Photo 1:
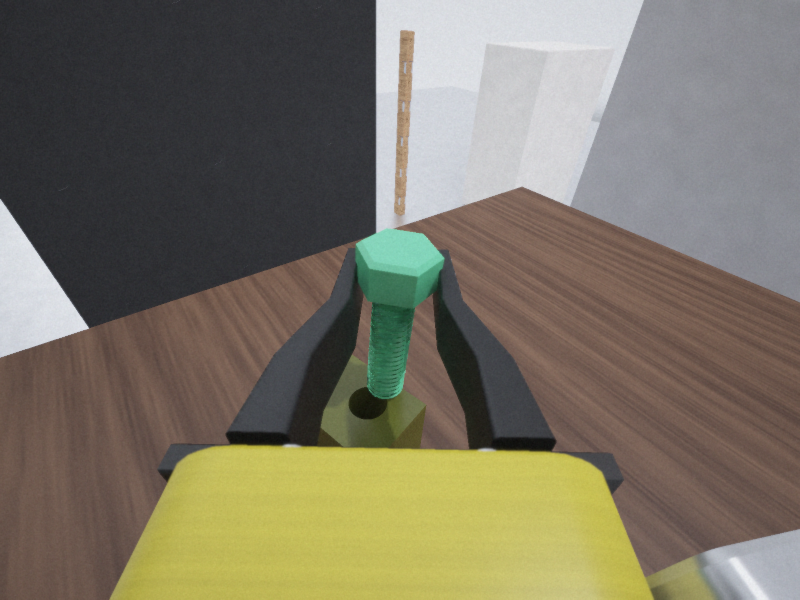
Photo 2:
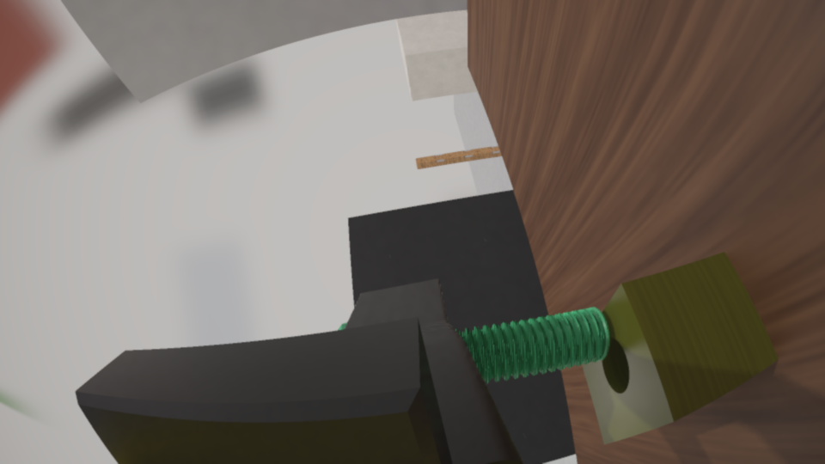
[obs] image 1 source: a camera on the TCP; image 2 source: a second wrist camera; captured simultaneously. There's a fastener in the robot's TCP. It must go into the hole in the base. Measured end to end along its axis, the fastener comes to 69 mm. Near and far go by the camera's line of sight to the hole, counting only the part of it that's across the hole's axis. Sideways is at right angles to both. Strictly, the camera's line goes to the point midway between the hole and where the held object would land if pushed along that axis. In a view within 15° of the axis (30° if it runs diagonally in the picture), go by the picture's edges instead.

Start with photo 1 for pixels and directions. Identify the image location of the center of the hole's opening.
(368, 402)
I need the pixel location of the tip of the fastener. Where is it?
(384, 384)
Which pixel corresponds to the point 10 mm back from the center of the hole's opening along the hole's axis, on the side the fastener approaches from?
(367, 387)
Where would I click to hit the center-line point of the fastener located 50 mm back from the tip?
(394, 294)
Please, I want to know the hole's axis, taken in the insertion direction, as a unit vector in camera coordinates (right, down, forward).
[-0.04, 0.77, 0.63]
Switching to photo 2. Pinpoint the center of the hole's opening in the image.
(614, 365)
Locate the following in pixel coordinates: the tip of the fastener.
(597, 333)
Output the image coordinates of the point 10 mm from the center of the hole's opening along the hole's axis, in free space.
(582, 375)
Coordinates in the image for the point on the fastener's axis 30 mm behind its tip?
(495, 352)
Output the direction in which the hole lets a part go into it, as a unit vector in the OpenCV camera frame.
[0.99, -0.17, -0.04]
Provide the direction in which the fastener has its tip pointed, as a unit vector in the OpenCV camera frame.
[0.99, -0.11, -0.03]
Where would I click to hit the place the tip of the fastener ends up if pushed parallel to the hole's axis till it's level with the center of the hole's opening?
(603, 332)
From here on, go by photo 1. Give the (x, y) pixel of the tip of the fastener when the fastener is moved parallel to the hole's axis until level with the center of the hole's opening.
(384, 387)
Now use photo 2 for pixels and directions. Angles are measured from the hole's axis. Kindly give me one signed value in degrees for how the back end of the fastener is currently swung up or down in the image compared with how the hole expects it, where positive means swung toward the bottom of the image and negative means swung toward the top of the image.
-3°
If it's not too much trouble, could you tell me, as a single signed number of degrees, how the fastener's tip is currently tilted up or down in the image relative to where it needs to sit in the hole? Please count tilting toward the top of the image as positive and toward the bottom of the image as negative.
-3°
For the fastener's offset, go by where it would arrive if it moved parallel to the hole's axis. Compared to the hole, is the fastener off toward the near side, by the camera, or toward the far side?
Toward the far side, 2.2 mm.
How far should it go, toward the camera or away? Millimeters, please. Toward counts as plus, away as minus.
+2.2 mm
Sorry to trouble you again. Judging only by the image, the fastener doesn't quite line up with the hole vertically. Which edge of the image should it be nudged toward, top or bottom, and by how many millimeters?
Bottom, 10.2 mm
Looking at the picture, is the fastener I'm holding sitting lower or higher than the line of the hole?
higher
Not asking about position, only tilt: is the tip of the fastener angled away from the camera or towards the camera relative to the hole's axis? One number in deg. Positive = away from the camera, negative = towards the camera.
2
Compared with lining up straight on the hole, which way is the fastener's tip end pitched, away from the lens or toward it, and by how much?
Away from the lens, 2°
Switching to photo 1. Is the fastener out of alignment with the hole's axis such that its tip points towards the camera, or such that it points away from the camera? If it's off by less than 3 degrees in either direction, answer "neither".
neither
